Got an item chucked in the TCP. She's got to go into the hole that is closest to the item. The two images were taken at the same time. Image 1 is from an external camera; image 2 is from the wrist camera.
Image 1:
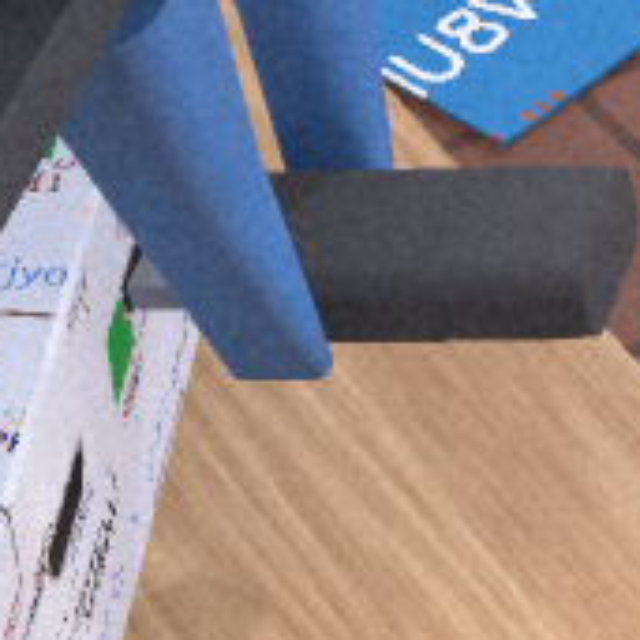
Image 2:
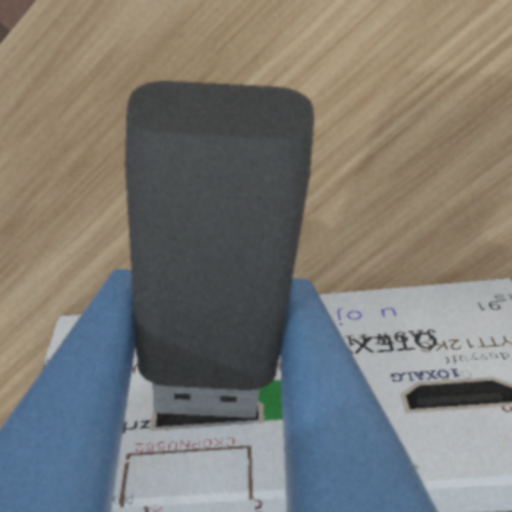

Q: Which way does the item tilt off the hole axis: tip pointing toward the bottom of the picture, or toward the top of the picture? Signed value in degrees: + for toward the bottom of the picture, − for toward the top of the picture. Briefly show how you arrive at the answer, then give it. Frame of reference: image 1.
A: Tip at (155, 258)
30 mm back along its center line: (446, 254)
If it were straight, that would be at (465, 278)
The difference has a component of 22.8 px toward the top of the picture
At about 11.05 px/mm, that's 22.8 / 11.05 = 2.1 mm
Its back end leans asin(2.1 / 30) = 4° that way, so its tip points toward the bottom of the picture
=> +4
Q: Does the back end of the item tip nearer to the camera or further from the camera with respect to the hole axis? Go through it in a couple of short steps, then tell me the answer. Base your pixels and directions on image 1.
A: If it were straight, the item would be seen about 78° from end-on
It's seen about 63° from end-on
Its back end leans 78 - 63 = 15° nearer to the camera, so its tip points further from the camera
=> nearer
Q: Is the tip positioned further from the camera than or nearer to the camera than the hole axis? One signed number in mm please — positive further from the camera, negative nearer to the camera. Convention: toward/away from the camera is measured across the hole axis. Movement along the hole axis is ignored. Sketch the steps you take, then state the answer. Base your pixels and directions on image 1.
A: Image 1: tip at (155, 258), hole at (138, 257)
Image 2: tip at (205, 403), hole at (207, 412)
Let g be the gap along the axis, d the offset away from image 1's camera, and s the offset downward in image 1
s ≈ 0.0 mm
In image 1 it looks 1.6 mm out along the axis: 0.98 g + 0.21 d = 1.6
In image 2 it looks -0.1 mm across the axis (right is positive): -0.66 d + 0.75 s = -0.1
Solving: g = 1.6 mm, d = 0.2 mm
=> +0.2
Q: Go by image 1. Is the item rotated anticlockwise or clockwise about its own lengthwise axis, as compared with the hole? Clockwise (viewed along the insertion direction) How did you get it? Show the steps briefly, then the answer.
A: Across its tip, its midline runs from (148, 239) to (162, 277)
Matched to the hole, that would run from (148, 239) to (162, 276)
So it's rolled about 2° clockwise
=> clockwise
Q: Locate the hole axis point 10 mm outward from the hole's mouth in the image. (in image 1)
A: (240, 264)
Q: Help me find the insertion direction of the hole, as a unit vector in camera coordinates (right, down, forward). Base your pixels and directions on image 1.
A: [-0.99, -0.09, 0.11]
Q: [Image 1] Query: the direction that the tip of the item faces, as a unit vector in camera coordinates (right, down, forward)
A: [-0.92, -0.08, 0.37]
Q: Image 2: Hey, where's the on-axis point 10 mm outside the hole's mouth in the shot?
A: (198, 355)
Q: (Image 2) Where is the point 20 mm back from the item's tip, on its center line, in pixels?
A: (210, 303)
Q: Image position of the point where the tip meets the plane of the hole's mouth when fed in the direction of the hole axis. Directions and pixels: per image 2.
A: (206, 411)
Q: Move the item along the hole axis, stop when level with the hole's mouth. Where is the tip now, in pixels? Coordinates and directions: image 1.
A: (138, 257)
